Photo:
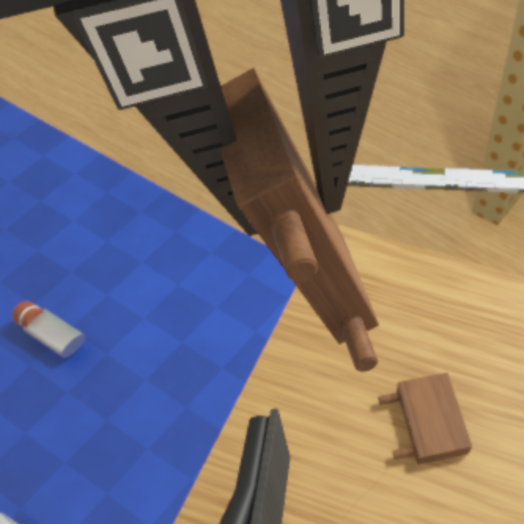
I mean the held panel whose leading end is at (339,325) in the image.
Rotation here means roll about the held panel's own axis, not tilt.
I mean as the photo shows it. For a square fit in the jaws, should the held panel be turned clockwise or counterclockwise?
clockwise

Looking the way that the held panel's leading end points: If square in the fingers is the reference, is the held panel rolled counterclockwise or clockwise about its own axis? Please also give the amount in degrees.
clockwise, 15 deg

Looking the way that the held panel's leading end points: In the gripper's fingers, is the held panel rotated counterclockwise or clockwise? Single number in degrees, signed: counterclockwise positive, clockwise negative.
-15
